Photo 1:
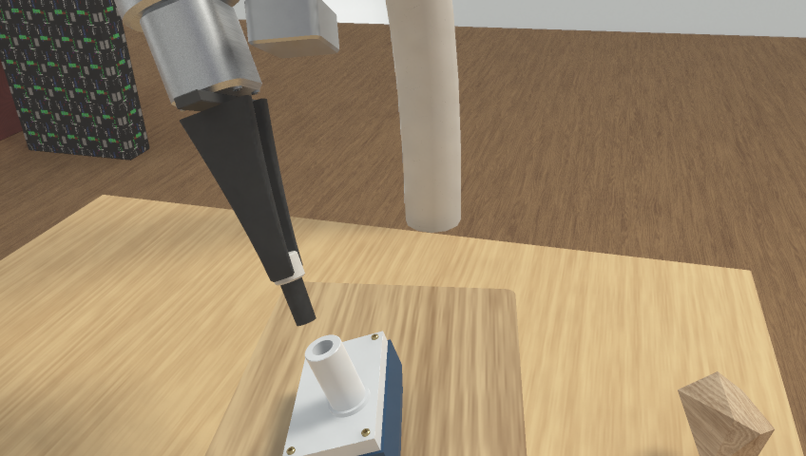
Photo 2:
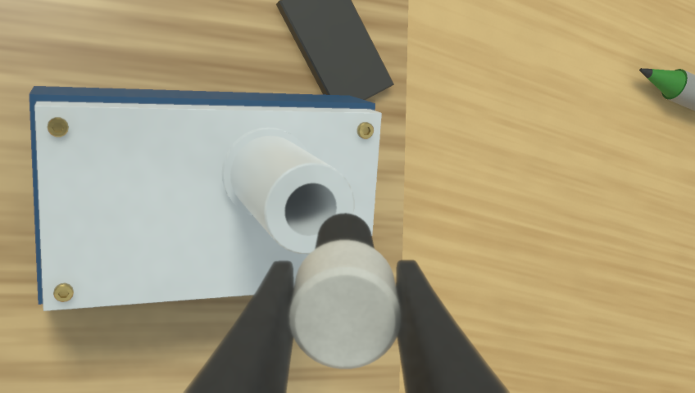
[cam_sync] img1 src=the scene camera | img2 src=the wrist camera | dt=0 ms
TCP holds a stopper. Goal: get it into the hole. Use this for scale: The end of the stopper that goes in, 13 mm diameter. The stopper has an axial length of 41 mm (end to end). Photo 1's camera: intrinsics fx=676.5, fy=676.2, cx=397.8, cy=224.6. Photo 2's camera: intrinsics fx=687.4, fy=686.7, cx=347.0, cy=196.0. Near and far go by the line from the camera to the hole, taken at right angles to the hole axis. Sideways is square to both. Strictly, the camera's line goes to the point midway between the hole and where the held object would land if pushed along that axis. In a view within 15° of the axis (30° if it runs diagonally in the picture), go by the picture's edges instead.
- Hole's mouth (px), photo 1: (322, 347)
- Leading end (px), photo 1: (306, 321)
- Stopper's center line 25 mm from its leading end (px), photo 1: (291, 281)
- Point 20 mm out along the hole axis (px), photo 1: (309, 321)
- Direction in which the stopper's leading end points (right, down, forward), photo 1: [0.34, 0.94, 0.10]
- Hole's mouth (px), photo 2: (311, 209)
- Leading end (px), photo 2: (344, 239)
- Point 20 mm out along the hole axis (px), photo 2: (338, 233)
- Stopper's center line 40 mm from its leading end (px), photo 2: (345, 319)
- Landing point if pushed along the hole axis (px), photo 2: (314, 213)
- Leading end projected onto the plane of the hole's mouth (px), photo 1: (320, 349)
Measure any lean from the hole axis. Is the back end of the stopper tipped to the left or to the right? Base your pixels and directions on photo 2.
left
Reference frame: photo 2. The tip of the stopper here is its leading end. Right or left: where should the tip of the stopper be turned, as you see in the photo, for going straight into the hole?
left
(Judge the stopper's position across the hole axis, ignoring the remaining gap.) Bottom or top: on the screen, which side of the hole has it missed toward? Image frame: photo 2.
bottom
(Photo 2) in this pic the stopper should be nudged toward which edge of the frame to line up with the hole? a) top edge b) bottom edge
a
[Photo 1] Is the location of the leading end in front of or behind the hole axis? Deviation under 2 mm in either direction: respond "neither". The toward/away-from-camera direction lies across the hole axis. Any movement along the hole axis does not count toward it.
neither
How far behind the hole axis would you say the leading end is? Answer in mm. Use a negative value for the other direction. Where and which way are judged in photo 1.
-0.5
